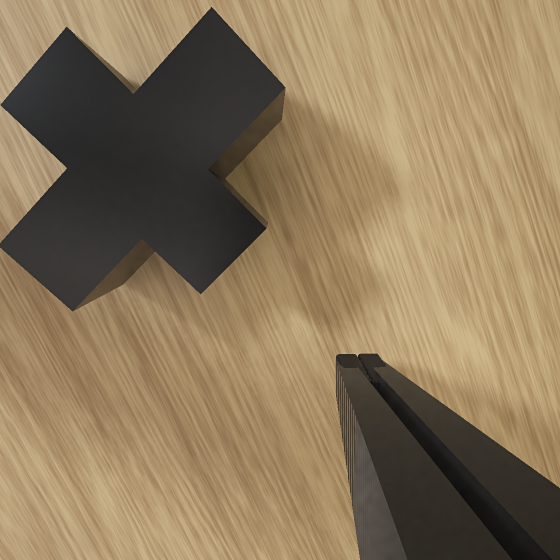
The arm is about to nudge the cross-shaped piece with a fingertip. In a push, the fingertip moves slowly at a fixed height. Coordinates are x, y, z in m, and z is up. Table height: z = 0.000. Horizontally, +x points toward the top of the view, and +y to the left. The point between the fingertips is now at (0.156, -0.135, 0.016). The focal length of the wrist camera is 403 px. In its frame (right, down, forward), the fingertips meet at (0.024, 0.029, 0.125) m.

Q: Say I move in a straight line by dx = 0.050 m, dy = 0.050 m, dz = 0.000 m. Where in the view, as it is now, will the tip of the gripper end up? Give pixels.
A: (190, 209)

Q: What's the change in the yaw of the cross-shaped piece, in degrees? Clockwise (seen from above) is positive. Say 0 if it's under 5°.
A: 0

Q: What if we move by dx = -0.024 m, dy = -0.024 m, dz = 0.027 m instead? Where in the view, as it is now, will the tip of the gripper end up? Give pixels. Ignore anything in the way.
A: (468, 502)

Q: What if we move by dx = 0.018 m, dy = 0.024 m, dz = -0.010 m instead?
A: (278, 309)

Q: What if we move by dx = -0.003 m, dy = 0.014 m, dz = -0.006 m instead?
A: (308, 373)

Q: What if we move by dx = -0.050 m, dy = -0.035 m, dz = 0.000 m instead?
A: (456, 511)
